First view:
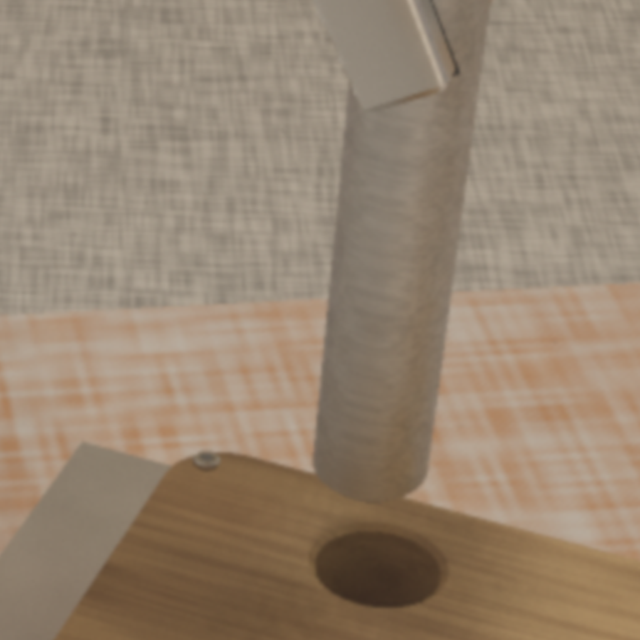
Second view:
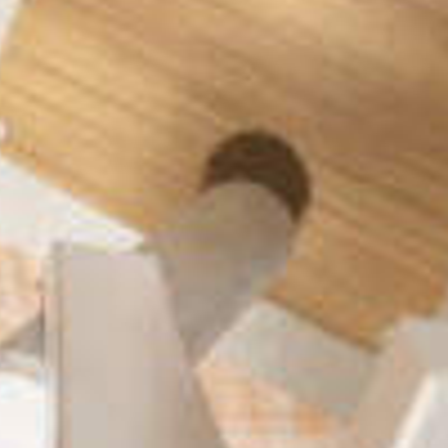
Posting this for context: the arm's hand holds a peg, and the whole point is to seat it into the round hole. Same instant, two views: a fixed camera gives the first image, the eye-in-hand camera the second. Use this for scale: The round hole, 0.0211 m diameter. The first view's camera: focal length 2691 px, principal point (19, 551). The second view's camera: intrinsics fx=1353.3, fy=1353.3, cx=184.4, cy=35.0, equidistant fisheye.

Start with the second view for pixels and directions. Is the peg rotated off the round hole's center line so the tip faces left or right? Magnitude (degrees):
1.4° left
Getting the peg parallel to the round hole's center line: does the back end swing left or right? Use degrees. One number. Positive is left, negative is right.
1.4
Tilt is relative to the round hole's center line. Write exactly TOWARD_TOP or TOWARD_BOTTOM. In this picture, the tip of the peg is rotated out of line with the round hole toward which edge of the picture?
TOWARD_BOTTOM
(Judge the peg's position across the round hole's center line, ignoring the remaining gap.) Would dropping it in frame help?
No
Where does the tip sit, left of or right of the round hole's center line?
right
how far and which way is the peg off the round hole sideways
3 mm right
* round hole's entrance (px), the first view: (378, 564)
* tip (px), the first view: (369, 473)
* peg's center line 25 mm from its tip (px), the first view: (383, 351)
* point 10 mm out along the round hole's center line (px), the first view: (385, 516)
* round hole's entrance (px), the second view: (254, 187)
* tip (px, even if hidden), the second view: (245, 231)
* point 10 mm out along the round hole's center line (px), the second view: (239, 201)
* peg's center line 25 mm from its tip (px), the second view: (206, 266)
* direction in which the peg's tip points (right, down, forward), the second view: [0.29, -0.09, 0.95]
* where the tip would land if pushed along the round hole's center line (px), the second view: (268, 207)
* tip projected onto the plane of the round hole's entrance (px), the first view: (358, 550)
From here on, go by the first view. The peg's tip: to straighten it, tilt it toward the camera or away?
Toward, by 3.8°.
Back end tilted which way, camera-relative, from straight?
Toward the camera.
